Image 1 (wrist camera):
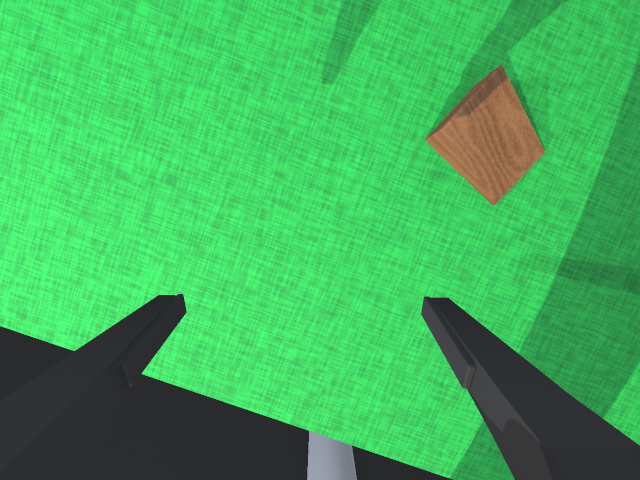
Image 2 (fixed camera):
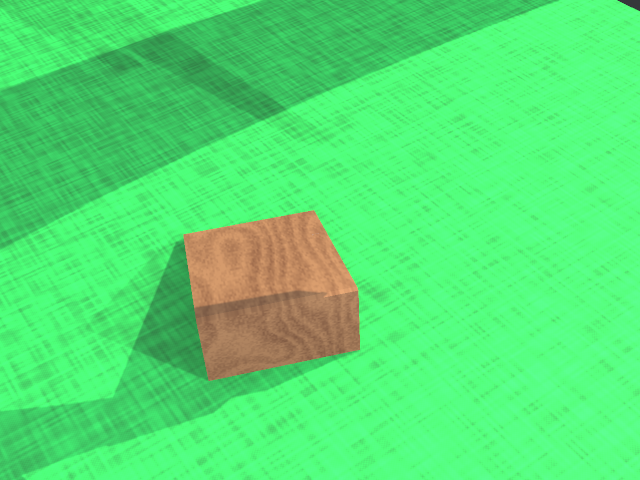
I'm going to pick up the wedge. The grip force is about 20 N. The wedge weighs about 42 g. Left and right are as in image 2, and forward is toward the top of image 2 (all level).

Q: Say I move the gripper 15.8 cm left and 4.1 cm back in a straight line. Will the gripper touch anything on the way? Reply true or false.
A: false
